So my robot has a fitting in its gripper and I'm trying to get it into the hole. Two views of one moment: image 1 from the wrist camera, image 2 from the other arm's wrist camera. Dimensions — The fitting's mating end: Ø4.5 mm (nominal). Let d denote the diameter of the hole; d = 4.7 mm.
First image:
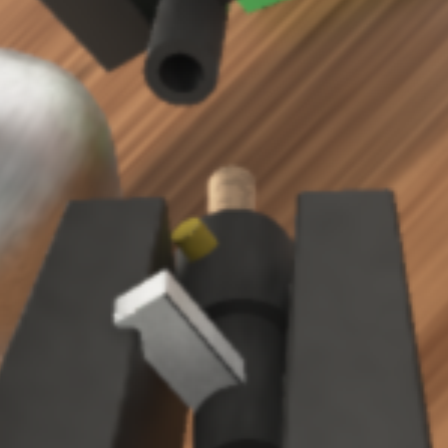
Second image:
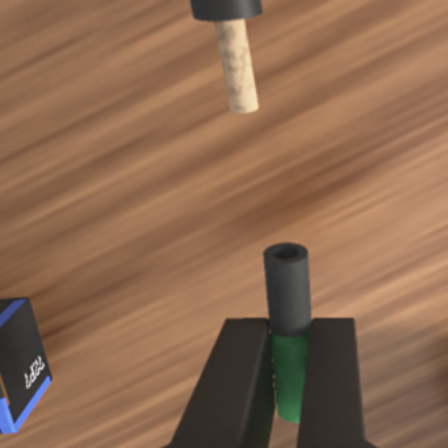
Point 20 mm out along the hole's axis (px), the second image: (278, 143)

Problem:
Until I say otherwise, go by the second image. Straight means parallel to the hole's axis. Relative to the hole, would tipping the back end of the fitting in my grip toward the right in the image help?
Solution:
Yes

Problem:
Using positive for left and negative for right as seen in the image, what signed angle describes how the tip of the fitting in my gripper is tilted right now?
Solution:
-5°

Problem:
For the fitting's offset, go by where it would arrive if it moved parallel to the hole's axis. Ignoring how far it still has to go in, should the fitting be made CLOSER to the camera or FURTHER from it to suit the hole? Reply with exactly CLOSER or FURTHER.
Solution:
CLOSER

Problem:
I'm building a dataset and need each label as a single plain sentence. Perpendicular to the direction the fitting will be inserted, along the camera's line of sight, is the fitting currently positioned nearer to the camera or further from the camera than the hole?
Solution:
It is positioned further from the camera.
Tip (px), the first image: (232, 186)
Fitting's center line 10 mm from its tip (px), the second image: (233, 45)
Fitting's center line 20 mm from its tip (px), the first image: (237, 292)

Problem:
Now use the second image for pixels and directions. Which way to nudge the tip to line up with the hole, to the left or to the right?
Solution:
Right

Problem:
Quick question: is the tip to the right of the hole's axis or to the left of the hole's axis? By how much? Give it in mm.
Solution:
4.9 mm left
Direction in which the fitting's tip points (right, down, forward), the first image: [-0.18, -0.51, 0.84]
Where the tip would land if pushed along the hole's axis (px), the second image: (256, 241)
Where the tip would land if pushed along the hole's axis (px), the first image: (246, 78)
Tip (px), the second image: (244, 109)
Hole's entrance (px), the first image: (181, 73)

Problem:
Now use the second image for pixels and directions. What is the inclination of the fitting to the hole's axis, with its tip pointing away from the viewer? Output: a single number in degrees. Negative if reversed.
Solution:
-2

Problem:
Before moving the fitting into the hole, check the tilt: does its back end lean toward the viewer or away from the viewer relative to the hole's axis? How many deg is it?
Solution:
2° away
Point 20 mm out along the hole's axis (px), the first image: (162, 160)
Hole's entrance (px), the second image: (285, 252)

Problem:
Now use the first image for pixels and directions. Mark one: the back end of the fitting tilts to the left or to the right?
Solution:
right

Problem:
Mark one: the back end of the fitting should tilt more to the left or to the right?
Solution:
left
